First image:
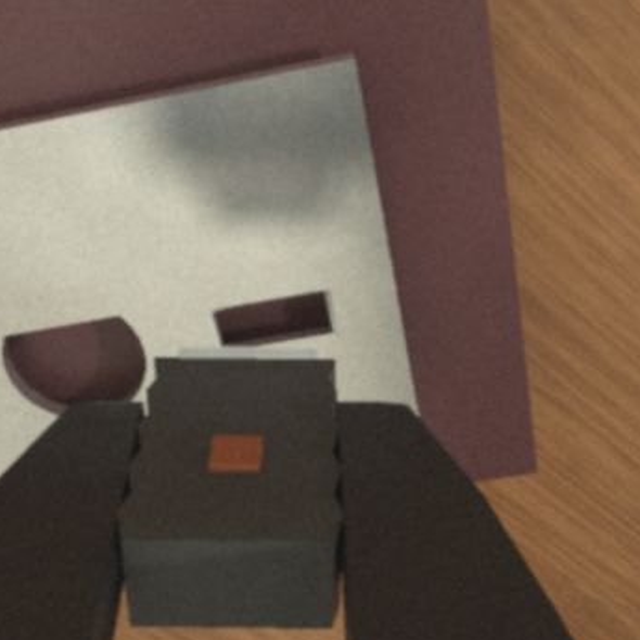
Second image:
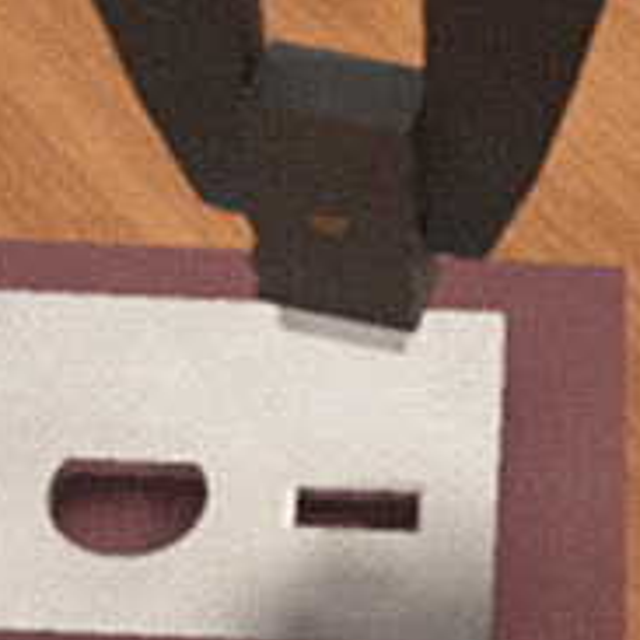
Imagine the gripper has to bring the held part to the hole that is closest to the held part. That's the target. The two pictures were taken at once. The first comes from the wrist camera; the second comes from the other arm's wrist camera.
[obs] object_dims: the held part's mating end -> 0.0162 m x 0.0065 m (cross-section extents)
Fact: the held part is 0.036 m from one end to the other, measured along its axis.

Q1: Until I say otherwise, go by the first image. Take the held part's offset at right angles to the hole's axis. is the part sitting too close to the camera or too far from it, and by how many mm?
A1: too close to the camera, 7.8 mm

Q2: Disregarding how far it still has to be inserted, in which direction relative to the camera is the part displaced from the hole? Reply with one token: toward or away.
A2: toward

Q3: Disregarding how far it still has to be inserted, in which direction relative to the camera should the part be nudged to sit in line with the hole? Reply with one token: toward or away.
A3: away

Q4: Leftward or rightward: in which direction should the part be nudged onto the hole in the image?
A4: Rightward

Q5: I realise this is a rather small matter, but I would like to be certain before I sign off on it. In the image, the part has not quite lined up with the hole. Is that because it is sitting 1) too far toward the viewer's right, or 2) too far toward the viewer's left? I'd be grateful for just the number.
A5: 2

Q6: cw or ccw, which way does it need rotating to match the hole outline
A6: ccw

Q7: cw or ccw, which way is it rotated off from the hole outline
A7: cw
